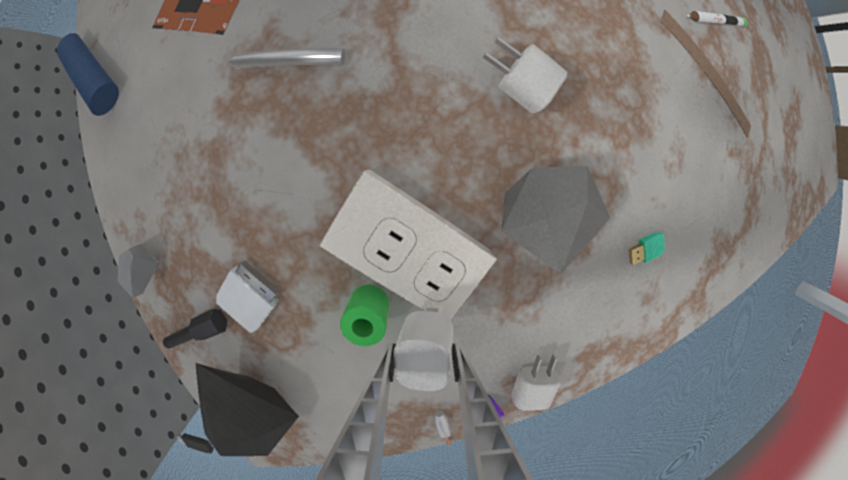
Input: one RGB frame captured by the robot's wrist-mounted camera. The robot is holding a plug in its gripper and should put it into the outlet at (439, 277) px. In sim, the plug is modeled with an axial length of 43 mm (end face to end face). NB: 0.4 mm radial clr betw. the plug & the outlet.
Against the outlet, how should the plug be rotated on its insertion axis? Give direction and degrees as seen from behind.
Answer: Clockwise 34°

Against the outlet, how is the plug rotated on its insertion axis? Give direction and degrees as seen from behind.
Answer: Anticlockwise 34°

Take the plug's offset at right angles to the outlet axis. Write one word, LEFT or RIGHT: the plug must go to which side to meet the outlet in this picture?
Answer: RIGHT

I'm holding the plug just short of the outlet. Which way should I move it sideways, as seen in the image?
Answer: Right.

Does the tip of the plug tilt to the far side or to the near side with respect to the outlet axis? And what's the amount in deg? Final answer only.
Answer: 3 degrees to the near side

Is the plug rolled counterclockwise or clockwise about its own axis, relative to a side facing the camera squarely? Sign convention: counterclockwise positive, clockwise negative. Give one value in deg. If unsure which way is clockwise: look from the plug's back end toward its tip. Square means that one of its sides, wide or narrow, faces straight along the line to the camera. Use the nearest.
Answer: 9

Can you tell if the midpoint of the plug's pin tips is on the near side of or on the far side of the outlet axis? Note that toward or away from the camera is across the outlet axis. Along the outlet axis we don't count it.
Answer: Far side

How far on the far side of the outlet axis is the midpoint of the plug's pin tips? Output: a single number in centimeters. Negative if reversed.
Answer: 2.27

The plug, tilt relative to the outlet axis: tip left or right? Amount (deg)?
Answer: 10 degrees right

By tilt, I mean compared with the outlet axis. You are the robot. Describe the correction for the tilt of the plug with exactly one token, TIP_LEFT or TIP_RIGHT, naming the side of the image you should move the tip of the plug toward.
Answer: TIP_LEFT
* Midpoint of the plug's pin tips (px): (432, 318)
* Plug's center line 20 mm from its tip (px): (427, 339)
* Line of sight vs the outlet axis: 22 degrees
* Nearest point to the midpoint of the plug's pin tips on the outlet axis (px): (440, 280)
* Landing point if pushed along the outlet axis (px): (431, 314)
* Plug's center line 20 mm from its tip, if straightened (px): (434, 336)
